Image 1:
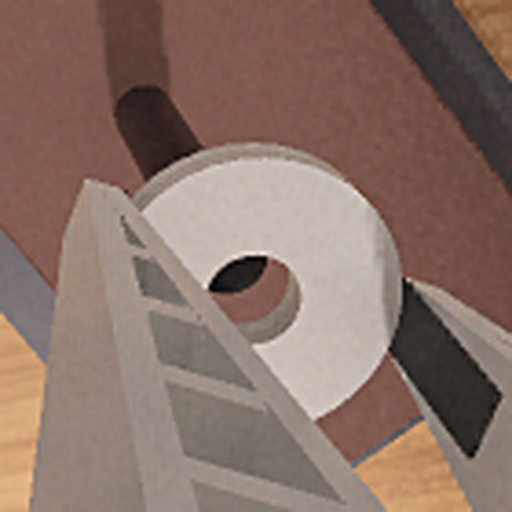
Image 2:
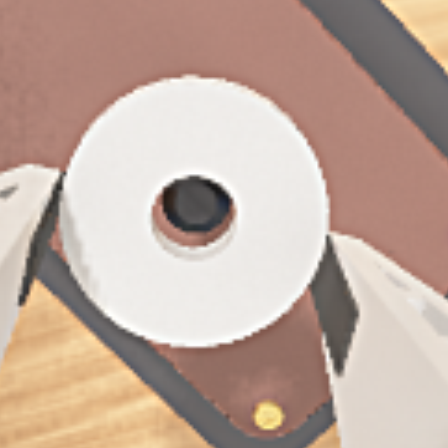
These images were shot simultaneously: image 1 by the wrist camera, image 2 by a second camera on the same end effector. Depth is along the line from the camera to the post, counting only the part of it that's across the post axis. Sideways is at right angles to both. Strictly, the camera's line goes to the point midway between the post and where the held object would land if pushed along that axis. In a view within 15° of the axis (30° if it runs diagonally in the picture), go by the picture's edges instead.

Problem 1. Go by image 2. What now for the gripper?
It's lined up and straight, so slide it straight on.
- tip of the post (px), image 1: x=232, y=263
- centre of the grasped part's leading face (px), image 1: x=241, y=280
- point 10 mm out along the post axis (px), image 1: x=254, y=301
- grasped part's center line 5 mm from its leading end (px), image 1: x=252, y=300
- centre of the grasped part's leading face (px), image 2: x=193, y=206
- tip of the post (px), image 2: x=196, y=203
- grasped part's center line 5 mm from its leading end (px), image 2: x=193, y=218
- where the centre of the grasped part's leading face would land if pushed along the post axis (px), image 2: x=193, y=199
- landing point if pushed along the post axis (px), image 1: x=234, y=268
